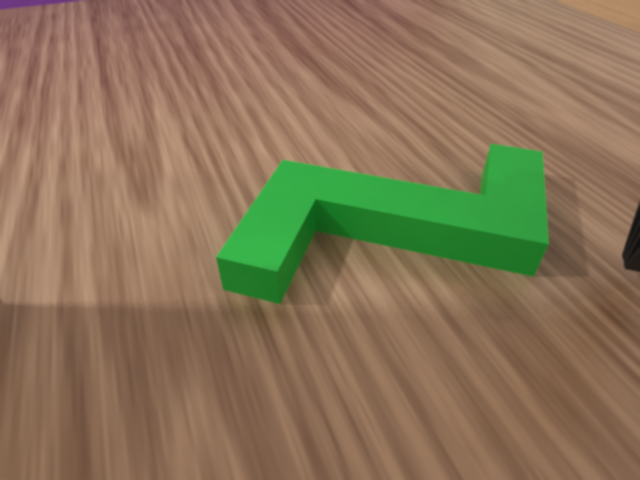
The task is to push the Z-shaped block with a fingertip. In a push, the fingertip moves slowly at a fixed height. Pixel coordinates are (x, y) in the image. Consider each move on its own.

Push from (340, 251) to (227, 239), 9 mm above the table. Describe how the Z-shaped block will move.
It slides, and turns clockwise by about 10° (seen from above).

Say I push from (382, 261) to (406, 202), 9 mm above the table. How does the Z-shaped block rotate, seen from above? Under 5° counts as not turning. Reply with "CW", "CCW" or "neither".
neither

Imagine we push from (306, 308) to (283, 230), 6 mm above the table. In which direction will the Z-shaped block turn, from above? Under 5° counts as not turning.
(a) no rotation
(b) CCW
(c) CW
c

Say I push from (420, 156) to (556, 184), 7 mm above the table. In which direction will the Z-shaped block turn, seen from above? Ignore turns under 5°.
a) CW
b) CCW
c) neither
a

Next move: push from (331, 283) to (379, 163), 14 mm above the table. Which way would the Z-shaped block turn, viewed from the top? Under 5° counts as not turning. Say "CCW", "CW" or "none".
CW

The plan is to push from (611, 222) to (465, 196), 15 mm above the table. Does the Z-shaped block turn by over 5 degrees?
Yes
